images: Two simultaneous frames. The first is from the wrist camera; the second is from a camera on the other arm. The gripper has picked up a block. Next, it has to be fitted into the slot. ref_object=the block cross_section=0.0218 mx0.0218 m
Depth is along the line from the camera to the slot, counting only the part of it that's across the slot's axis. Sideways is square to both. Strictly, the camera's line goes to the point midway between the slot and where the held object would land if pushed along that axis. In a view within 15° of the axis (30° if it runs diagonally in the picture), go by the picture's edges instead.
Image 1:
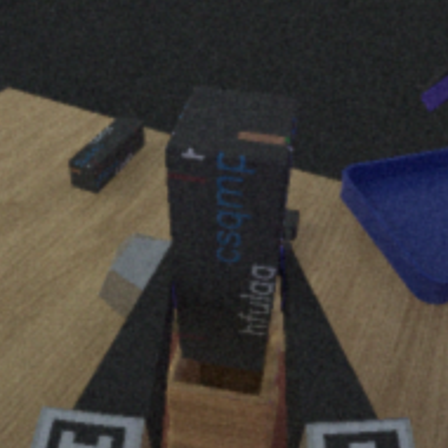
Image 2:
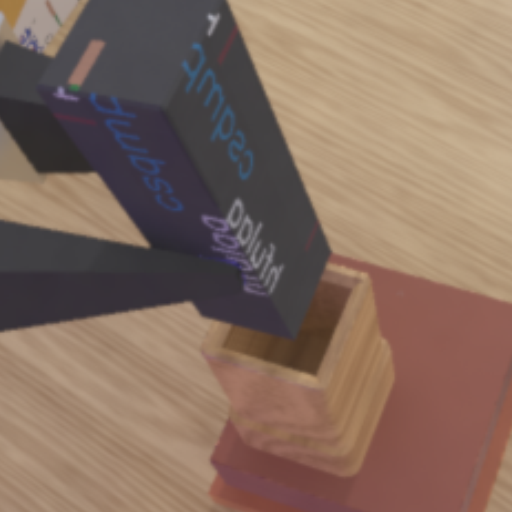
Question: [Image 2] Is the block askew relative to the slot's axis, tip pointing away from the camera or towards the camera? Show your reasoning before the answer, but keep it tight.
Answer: If it were straight, the block would be seen about 31° from end-on
It's seen about 35° from end-on
Its upper end leans 35 - 31 = 4° away from the camera, so its tip points towards the camera
Answer: Towards
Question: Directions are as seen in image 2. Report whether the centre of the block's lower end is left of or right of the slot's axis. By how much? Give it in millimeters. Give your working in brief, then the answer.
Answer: Tip at (267, 285), slot at (286, 313)
Gap along the axis ≈ 12.5 mm
Pushed straight in, it lands at (278, 312)
Its miss has a component of 7.2 px left
Scale that way ≈ 4.48 px/mm
Offset = 7.2 / 4.48 = 1.6 mm
Answer: 1.6 mm left
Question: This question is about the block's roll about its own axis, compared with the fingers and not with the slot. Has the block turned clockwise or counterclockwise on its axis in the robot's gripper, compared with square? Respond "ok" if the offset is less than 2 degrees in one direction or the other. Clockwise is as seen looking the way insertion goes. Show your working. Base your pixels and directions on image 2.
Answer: Across its tip, its midline runs from (249, 327) to (285, 245)
Square in the fingers, that would run from (256, 328) to (278, 244)
So it's rolled about 9° clockwise
Answer: Clockwise
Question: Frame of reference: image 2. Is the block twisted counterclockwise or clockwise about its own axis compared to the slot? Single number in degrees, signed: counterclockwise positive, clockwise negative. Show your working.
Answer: Across its tip, its midline runs from (249, 327) to (285, 245)
Matched to the slot, that would run from (248, 327) to (286, 245)
So it's rolled about 1° counterclockwise
Answer: 1
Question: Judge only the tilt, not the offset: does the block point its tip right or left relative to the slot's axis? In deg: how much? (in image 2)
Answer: 5 degrees right
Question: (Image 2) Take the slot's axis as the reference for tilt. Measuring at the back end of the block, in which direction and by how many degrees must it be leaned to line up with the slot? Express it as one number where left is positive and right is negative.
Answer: -5°
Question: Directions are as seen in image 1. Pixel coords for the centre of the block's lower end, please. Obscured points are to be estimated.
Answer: (228, 333)
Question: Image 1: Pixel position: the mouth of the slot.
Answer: (227, 354)
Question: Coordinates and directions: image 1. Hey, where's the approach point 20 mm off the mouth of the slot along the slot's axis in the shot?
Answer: (229, 311)
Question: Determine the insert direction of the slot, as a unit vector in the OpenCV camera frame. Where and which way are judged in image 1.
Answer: [-0.03, 0.88, 0.47]
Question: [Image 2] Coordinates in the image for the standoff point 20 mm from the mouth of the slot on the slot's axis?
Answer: (269, 268)
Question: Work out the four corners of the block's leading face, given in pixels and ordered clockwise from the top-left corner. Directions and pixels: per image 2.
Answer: (243, 235), (329, 254), (294, 338), (205, 316)
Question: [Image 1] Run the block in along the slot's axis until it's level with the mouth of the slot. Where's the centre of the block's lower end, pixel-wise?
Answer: (227, 359)
